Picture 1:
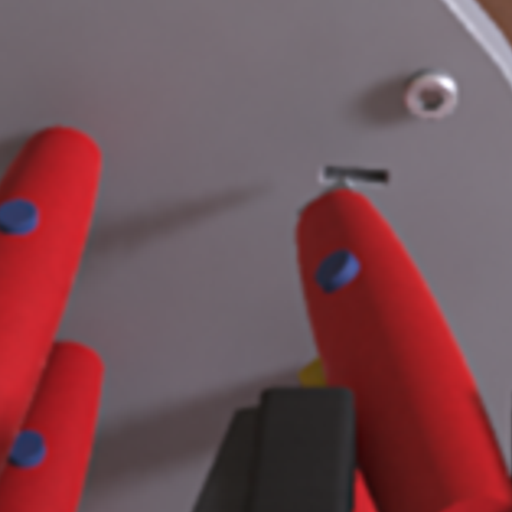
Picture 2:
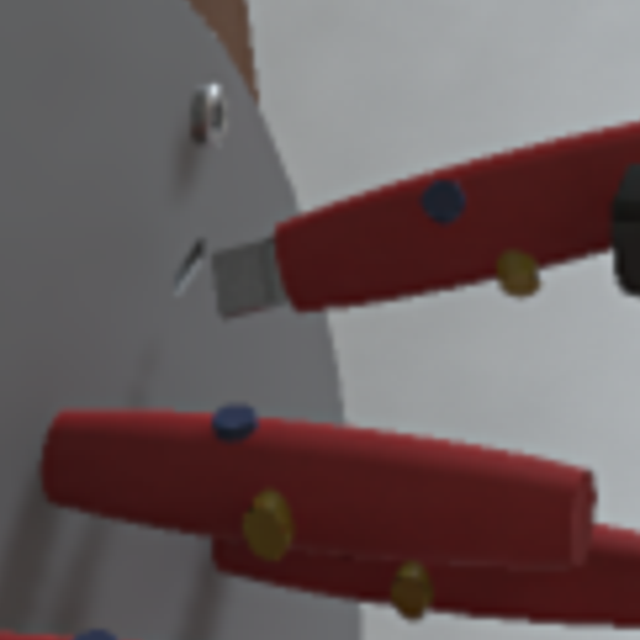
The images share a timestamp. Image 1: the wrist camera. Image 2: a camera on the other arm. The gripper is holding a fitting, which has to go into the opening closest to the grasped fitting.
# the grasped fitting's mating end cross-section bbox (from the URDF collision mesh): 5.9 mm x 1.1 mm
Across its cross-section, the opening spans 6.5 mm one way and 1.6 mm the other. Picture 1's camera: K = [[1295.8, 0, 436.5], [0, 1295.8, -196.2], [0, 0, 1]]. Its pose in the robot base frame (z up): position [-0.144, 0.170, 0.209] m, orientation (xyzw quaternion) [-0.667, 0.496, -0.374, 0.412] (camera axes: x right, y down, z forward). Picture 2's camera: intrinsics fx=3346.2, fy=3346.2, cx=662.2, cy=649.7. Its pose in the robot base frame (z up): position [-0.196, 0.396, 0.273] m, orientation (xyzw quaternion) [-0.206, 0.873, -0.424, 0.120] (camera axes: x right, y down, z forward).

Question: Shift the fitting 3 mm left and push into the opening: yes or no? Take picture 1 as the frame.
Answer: No. That move goes the wrong way. Tilt the fitting's tail end 14° left and 14° farther from the camera, pivoting on its tip. Turn it 37° clockwise, as seen from its tail end. Shift the fitting 3 mm right. Then guide it straight in.
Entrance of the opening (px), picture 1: (354, 176)
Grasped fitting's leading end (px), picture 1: (323, 196)
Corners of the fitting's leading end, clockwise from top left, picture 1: (296, 211), (344, 174), (350, 181), (302, 218)
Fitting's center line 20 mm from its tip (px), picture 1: (366, 302)
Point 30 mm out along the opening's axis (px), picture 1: (336, 416)
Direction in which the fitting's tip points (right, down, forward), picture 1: [-0.27, -0.16, 0.95]
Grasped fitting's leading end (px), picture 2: (216, 286)
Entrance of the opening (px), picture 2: (189, 267)
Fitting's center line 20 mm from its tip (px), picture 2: (438, 231)
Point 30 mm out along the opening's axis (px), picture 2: (521, 301)
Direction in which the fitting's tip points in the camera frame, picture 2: [-0.96, 0.22, 0.16]
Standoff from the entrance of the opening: 4 mm
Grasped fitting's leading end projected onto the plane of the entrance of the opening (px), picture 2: (176, 282)
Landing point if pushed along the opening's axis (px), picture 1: (325, 172)
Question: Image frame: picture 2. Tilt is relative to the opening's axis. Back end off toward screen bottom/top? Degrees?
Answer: Toward screen top, 19°
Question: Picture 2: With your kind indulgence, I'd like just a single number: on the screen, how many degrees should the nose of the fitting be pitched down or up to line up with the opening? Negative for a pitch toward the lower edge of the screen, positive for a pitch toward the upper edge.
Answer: +19°
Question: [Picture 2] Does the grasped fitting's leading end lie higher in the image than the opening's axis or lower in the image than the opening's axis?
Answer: Lower
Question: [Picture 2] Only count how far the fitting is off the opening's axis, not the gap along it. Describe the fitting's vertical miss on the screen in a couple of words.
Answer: Too far down
